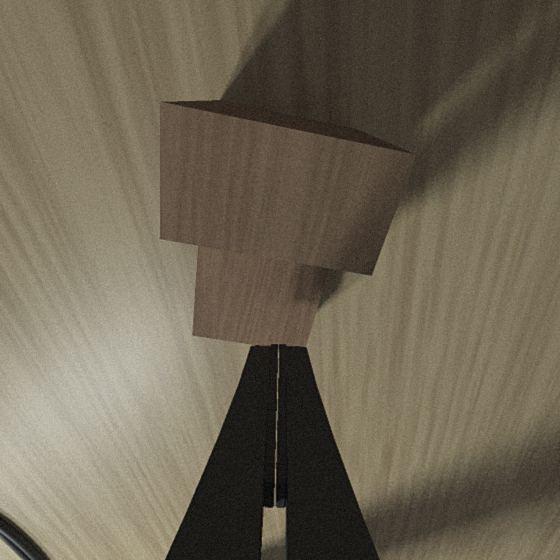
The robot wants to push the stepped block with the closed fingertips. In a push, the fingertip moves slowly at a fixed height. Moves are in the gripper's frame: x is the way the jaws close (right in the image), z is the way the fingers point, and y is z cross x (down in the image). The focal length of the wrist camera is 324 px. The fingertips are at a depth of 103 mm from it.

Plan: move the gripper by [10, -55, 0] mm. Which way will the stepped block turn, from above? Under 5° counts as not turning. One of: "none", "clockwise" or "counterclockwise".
counterclockwise
